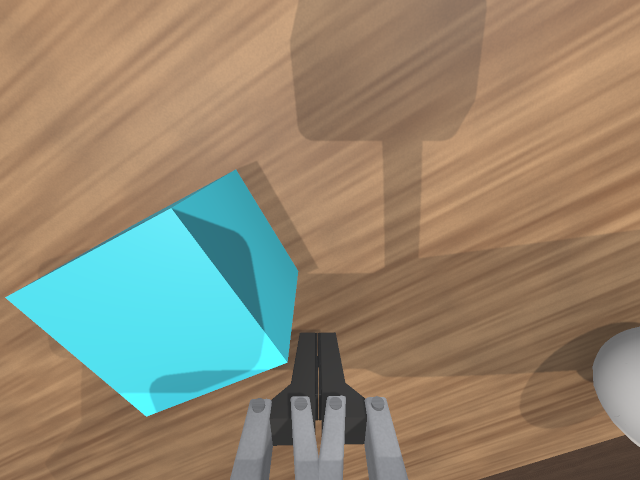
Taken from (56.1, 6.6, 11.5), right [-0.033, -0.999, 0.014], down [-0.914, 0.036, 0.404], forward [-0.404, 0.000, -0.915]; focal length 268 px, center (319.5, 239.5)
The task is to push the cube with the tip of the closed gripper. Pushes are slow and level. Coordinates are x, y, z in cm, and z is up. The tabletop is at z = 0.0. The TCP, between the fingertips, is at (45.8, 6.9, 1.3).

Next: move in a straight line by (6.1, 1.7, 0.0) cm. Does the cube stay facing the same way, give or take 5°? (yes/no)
no
